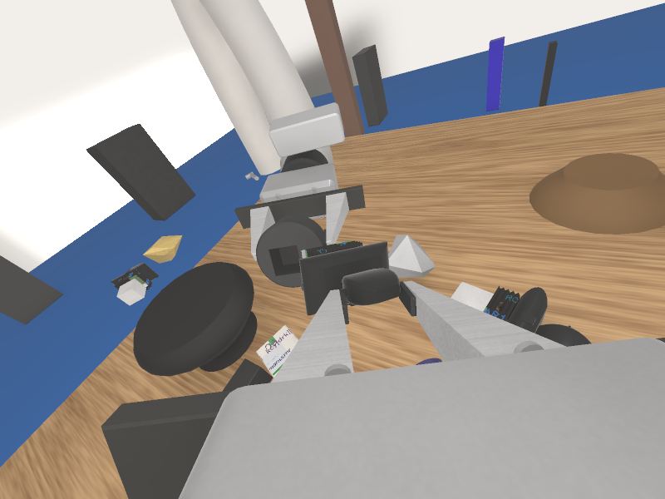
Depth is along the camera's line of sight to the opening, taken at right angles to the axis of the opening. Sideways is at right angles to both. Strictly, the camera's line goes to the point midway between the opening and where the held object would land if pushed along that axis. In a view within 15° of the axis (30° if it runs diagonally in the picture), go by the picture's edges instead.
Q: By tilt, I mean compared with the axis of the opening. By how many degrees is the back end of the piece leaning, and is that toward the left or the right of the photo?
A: 21.2°, toward the right.

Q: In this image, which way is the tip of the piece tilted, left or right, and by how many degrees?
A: Left, 21.2 degrees

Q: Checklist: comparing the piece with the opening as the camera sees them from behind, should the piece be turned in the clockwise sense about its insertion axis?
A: No

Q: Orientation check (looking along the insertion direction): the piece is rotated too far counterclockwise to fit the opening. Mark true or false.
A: False

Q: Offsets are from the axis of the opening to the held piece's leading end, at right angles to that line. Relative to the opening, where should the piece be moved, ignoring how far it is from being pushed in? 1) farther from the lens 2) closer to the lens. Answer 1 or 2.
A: 1

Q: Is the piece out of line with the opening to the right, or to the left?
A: right

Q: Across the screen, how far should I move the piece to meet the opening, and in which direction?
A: 19 mm to the left

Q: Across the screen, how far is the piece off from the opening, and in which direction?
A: 19 mm to the right

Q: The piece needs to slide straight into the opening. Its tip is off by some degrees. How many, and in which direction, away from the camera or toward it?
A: 23.1 degrees, away from the camera.
